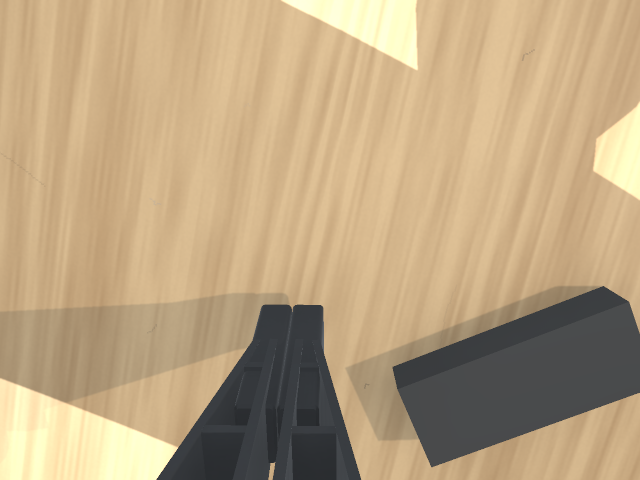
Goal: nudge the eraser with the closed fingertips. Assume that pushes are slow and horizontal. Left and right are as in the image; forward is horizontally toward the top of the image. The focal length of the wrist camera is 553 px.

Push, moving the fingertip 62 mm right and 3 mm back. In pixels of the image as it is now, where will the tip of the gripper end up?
(563, 342)

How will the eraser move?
It slides, and turns clockwise by about 10° (seen from above).

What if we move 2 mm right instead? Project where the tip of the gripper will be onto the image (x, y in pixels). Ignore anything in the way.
(303, 329)

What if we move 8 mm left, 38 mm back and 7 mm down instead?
(264, 454)

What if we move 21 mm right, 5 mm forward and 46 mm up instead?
(408, 409)

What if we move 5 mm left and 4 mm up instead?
(270, 334)
